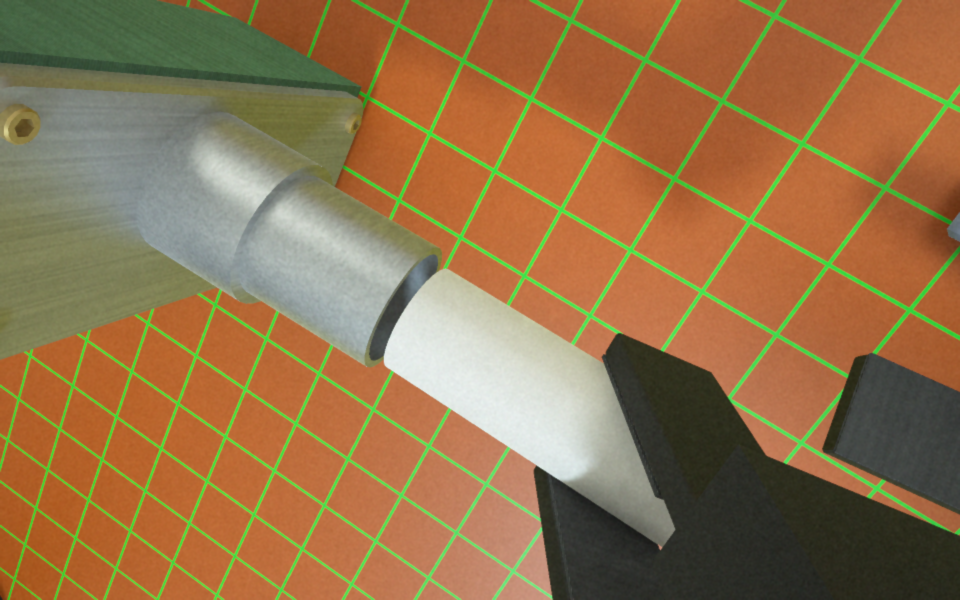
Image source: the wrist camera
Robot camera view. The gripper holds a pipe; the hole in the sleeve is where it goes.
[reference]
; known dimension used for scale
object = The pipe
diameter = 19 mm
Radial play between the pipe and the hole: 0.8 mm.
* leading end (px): (418, 318)
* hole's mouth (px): (404, 307)
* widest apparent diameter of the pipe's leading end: 115 px
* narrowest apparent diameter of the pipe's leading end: 30 px
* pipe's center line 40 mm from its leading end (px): (631, 452)
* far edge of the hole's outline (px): (416, 314)
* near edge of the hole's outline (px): (391, 299)
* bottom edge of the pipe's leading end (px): (387, 367)
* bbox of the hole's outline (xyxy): [369, 254, 438, 360]
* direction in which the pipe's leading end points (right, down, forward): [-0.83, -0.51, 0.21]
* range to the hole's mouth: 11.8 cm
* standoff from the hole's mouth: 3.1 mm
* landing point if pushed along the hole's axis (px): (402, 308)
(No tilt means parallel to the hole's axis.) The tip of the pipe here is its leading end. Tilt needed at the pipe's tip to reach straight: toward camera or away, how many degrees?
Toward, 3°
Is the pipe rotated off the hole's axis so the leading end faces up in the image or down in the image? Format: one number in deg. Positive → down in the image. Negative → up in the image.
-1
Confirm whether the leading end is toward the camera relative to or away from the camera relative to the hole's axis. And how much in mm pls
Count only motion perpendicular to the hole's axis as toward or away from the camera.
toward, 1.0 mm
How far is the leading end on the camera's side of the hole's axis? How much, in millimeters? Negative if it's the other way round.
1.0
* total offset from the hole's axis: 1.0 mm
